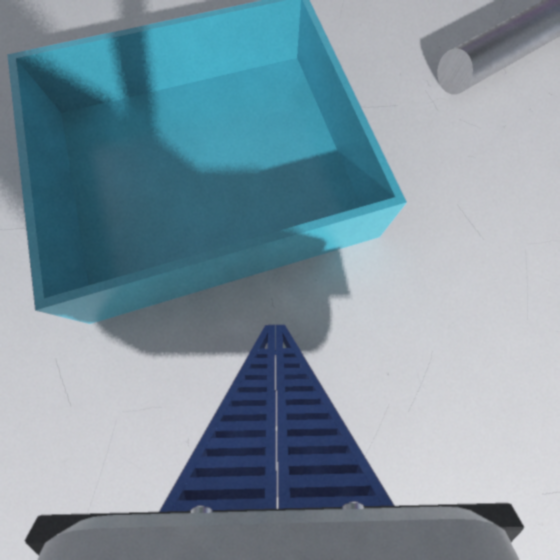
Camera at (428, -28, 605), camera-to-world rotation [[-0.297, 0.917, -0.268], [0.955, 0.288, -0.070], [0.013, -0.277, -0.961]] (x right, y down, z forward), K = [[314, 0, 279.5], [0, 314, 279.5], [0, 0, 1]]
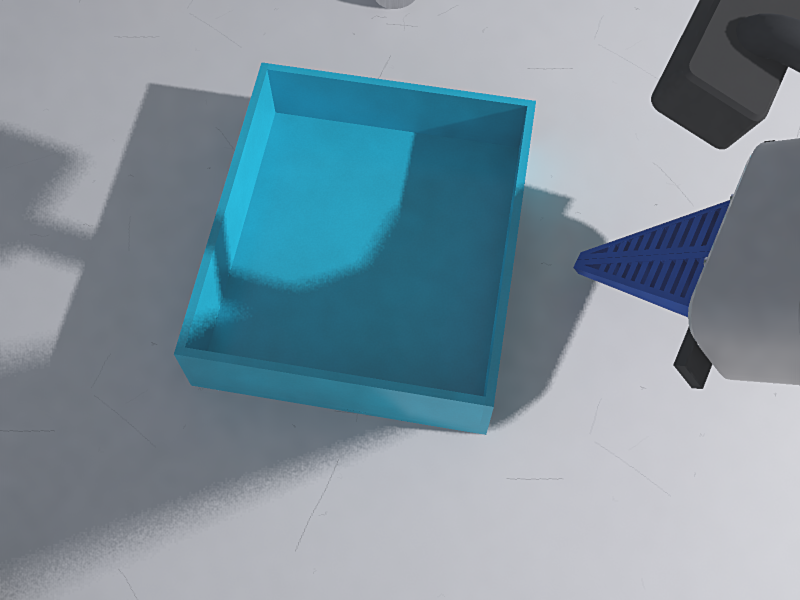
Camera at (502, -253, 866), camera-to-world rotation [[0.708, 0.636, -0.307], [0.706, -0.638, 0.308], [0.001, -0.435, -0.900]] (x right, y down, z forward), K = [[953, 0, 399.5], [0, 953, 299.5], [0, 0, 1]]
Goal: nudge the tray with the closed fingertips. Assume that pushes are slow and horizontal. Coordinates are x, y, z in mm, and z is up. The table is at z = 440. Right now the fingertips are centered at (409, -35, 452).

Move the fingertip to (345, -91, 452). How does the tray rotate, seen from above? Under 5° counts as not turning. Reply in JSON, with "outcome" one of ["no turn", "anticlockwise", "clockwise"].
{"outcome": "no turn"}

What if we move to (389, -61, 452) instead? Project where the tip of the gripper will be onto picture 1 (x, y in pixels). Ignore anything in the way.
(237, 274)

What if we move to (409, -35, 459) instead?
(275, 326)

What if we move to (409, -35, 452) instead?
(275, 328)
